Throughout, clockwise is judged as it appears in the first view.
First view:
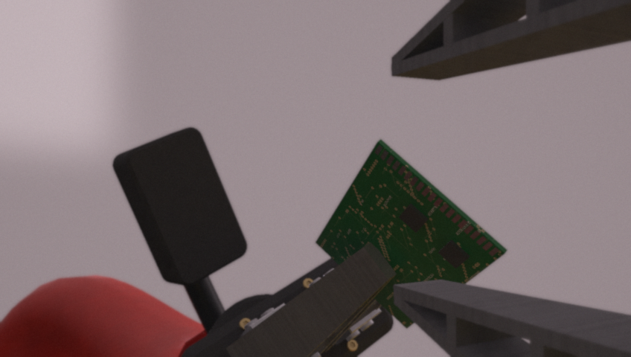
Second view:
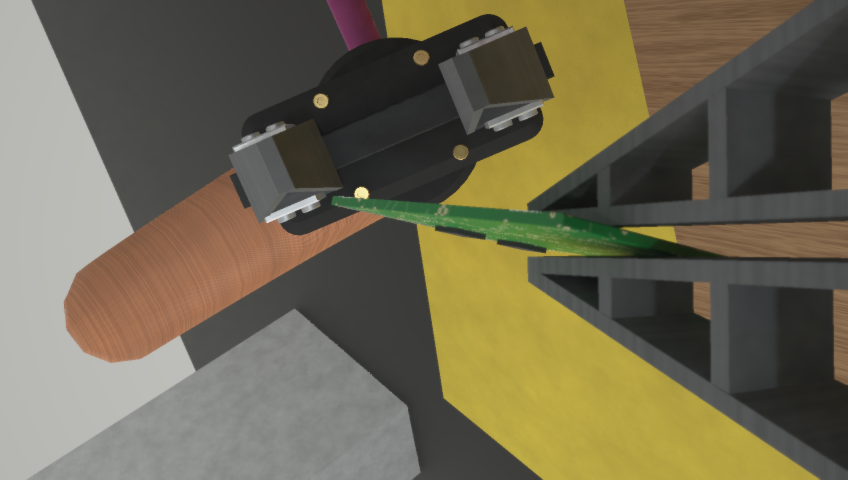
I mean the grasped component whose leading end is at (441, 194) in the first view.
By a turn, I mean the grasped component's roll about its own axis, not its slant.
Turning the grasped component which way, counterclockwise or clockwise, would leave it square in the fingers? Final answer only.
clockwise
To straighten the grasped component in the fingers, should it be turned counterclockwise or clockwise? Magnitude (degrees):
clockwise, 10.6°
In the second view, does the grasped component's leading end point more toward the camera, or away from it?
away
